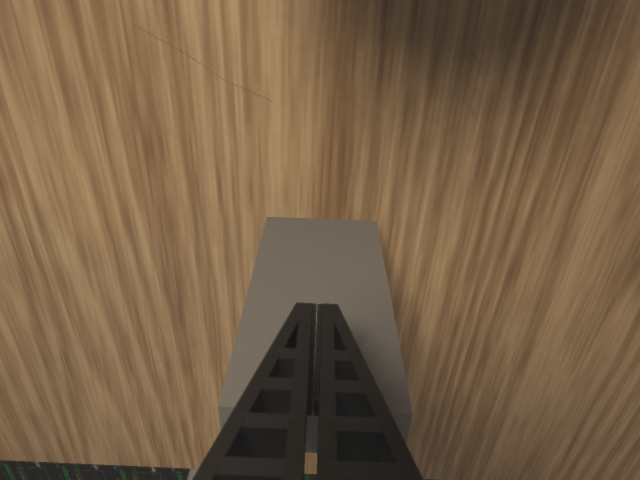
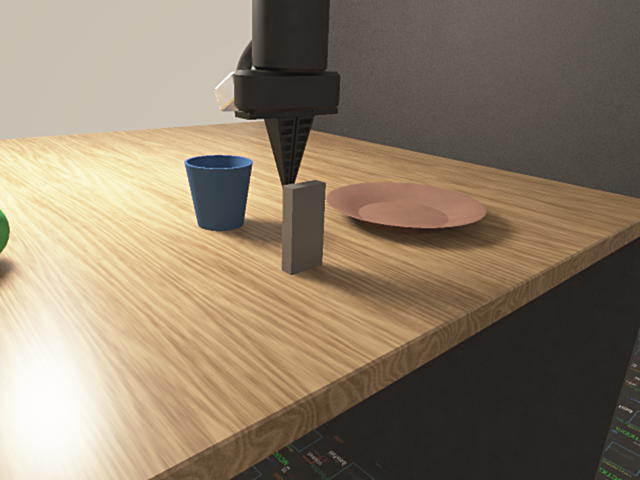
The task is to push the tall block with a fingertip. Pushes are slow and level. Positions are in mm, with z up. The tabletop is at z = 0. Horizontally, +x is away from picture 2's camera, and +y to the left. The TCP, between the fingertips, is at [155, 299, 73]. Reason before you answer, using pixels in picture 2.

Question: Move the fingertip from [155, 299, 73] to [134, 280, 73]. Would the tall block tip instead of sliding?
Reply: Center of mass: [303, 227]
Path: [287, 190] to [306, 197]
The push is 73 mm up, and the edge of the base is 7 mm past the center of mass.
Tipping takes table friction over about 0.1, and most tables have more.
Answer: Yes
